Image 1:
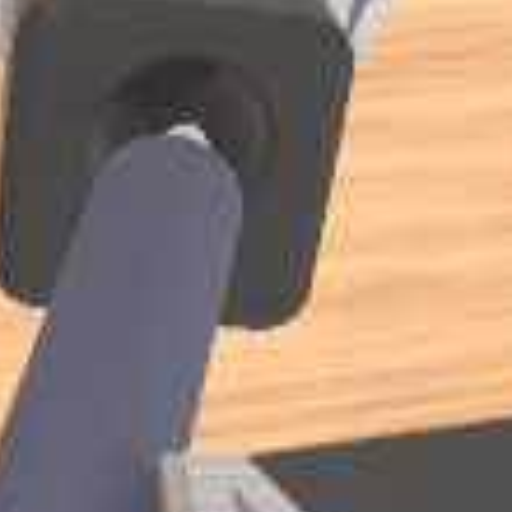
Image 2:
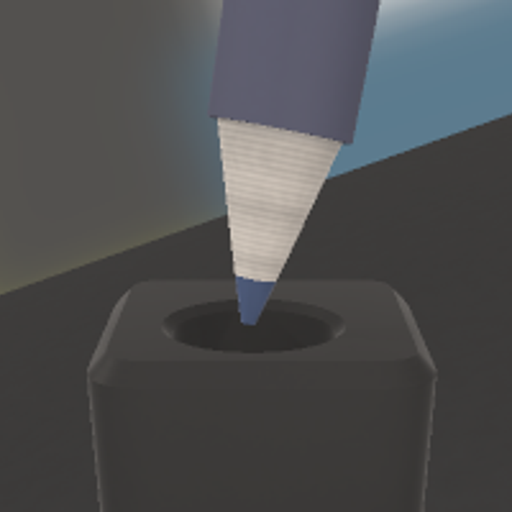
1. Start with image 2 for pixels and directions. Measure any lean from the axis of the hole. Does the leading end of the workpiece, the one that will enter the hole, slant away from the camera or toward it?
toward
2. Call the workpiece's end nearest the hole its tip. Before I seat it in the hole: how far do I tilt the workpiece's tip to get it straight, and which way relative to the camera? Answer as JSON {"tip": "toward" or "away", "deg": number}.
{"tip": "away", "deg": 8}
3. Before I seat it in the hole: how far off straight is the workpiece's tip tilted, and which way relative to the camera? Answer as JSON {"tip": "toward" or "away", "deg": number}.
{"tip": "toward", "deg": 8}
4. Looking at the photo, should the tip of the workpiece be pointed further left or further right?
It should be pointed further right.
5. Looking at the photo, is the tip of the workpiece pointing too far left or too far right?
It's pointing too far left.
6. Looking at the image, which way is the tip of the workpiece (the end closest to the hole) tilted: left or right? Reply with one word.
left
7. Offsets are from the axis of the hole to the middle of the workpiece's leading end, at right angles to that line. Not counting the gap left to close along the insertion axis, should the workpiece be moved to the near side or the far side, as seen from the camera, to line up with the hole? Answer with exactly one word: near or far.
far
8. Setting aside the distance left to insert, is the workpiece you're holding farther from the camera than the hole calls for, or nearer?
Nearer
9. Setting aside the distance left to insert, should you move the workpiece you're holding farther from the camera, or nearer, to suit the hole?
Farther
